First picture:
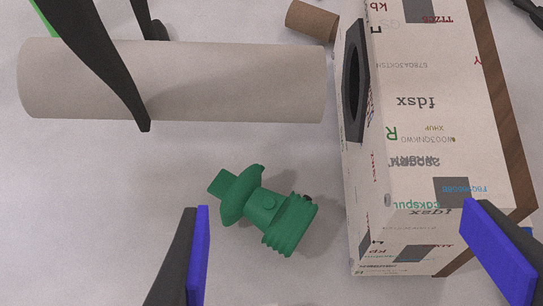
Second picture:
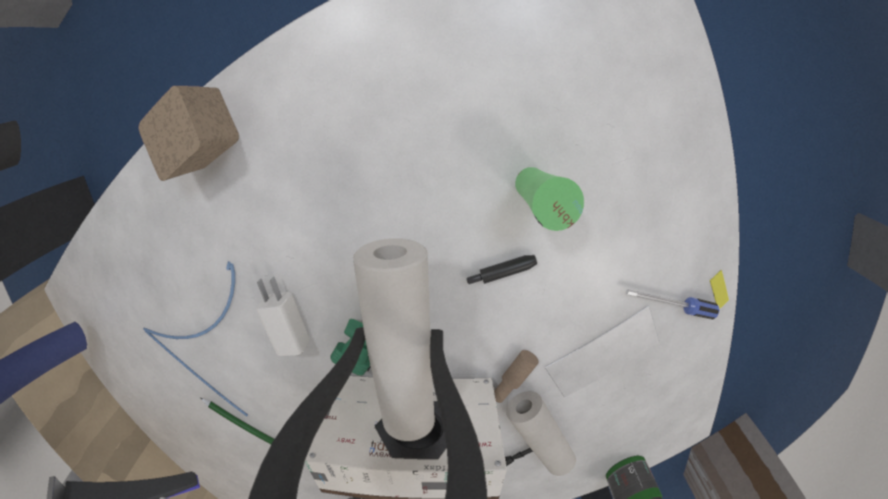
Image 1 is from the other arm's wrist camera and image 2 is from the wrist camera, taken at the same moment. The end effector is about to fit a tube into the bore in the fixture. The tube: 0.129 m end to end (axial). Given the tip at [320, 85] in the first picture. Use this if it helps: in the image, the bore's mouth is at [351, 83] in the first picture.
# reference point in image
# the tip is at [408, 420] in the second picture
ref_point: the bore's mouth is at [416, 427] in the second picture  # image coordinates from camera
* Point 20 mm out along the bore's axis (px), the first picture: [309, 84]
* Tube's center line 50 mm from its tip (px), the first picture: [211, 82]
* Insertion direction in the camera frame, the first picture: [1.00, -0.01, 0.03]
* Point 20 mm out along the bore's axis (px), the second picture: [415, 410]
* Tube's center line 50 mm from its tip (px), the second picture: [402, 371]
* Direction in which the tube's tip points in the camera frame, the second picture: [0.01, 0.91, 0.42]
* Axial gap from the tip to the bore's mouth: 16.0 mm
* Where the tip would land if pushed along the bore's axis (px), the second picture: [410, 433]
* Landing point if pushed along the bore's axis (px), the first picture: [354, 84]

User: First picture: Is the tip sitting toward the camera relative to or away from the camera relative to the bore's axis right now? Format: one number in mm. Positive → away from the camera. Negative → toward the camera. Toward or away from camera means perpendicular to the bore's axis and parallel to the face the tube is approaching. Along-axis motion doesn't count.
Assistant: -7.4

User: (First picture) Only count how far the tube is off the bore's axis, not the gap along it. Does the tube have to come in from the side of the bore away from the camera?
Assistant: No

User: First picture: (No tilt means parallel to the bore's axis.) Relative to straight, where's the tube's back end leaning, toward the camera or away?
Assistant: It's leaning toward the camera.

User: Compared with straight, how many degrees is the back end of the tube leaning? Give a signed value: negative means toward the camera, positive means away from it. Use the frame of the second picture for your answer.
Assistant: -3.0°

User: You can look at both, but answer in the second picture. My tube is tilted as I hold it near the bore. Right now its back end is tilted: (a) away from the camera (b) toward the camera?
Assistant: b

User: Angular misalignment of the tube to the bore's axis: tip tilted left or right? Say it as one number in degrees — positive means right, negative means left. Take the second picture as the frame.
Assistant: 0.7
